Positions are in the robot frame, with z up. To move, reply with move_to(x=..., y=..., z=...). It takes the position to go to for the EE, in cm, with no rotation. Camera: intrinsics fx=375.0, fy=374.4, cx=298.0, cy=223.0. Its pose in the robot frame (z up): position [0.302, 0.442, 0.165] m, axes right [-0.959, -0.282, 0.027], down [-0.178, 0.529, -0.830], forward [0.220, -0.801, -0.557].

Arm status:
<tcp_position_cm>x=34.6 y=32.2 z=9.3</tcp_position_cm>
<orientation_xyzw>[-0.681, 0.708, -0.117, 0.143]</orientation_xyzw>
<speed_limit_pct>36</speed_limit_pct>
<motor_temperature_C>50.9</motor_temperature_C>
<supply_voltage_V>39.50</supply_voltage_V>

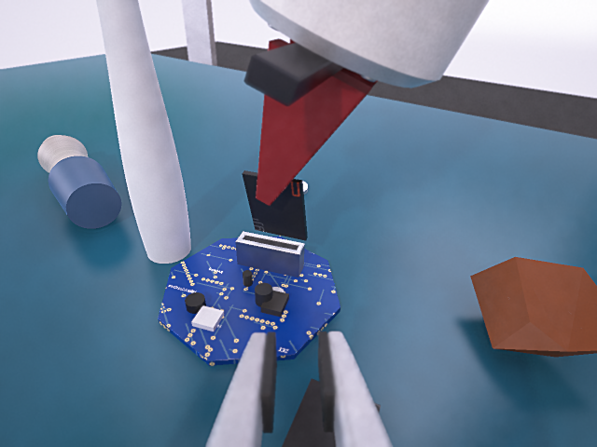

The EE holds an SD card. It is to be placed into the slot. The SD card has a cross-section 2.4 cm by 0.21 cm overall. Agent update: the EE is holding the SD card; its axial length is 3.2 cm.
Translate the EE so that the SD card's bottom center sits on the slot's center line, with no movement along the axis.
move_to(x=35.1, y=32.2, z=9.3)

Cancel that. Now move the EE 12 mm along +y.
move_to(x=34.6, y=33.4, z=9.3)
